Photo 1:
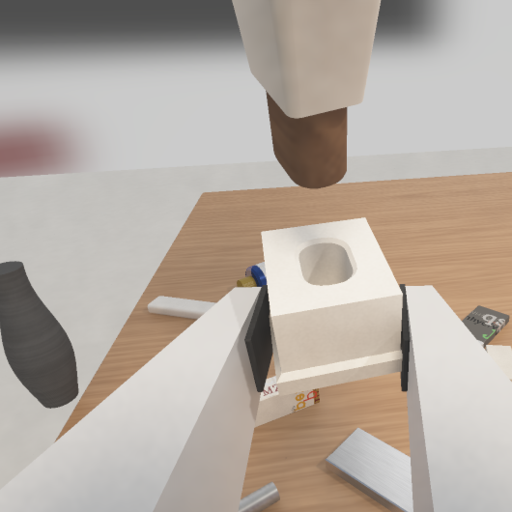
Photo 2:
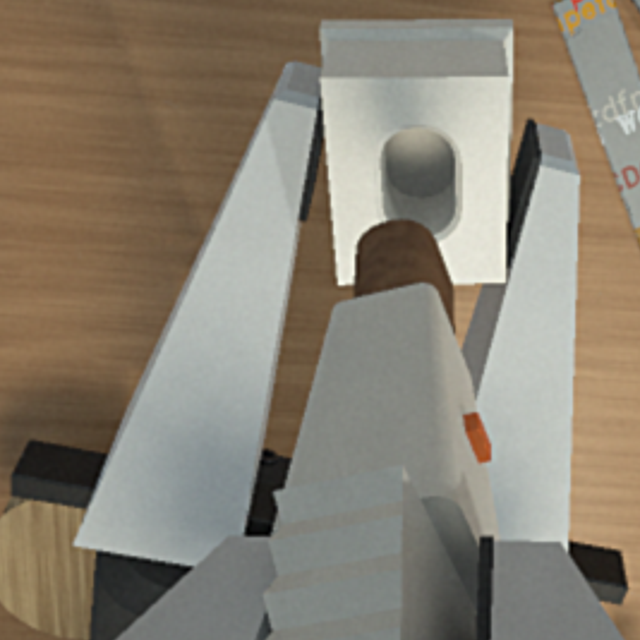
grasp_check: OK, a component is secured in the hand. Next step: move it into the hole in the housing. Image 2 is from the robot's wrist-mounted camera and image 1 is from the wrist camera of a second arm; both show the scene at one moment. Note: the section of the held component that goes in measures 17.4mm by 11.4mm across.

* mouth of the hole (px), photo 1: (324, 259)
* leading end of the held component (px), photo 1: (310, 163)
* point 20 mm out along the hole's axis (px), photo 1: (318, 180)
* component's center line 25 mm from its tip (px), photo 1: (301, 28)
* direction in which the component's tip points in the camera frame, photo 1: [-0.05, 0.66, 0.75]
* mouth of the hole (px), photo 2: (418, 187)
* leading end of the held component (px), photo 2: (405, 267)
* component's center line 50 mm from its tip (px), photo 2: (401, 558)
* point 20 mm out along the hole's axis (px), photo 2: (416, 245)
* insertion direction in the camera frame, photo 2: [-0.03, -0.64, 0.77]
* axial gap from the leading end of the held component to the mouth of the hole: 24.5 mm
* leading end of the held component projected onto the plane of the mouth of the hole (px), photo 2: (409, 193)
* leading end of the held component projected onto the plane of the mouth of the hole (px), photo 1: (319, 263)
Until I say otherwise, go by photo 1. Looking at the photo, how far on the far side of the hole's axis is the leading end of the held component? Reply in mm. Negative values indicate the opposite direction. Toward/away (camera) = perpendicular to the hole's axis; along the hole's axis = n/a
-1.2
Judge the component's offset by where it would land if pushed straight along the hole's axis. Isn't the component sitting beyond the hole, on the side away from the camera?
No
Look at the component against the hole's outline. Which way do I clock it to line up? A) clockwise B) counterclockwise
A
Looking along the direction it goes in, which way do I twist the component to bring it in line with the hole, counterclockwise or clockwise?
Twist it 16° clockwise.
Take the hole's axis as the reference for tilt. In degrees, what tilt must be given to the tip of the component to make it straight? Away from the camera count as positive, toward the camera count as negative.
-12°
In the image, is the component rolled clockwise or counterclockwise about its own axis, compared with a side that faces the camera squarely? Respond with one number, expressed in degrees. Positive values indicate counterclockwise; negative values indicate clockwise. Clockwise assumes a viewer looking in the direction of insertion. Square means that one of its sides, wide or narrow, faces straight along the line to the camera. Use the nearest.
23
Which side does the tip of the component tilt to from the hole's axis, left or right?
left
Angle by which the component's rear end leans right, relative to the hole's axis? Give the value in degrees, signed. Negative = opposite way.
2
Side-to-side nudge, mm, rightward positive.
1.3 mm
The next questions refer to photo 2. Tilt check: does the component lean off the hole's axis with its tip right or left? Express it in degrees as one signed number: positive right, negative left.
-1
